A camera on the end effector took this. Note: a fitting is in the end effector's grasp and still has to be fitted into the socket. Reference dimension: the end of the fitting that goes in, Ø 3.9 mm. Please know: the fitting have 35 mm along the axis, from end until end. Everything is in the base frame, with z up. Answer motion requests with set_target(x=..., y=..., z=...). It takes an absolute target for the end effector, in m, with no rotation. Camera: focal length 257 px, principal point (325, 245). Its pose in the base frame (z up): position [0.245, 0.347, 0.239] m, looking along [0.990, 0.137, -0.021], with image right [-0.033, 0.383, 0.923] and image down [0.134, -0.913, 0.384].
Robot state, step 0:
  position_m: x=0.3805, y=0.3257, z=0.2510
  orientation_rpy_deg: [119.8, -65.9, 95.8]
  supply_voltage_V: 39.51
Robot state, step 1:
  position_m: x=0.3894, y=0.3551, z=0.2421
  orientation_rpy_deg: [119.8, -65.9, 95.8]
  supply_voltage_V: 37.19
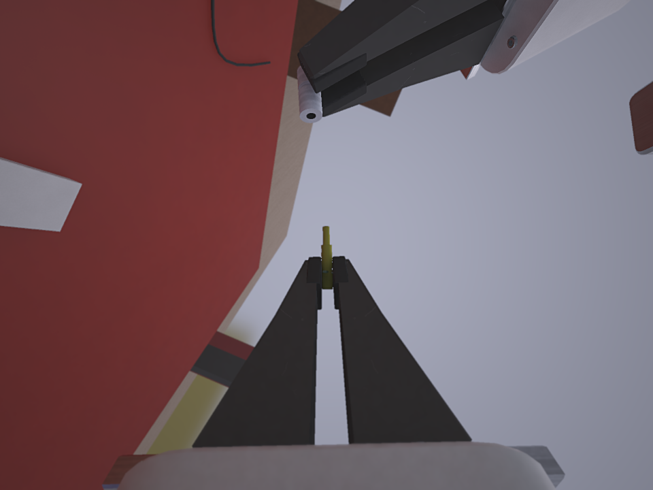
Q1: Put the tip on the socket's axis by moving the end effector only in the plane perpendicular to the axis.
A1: set_target(x=0.3562, y=0.3530, z=0.2378)
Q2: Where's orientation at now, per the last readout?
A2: [119.8, -65.9, 95.8]
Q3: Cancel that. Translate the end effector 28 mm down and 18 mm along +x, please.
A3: set_target(x=0.4074, y=0.3551, z=0.2141)
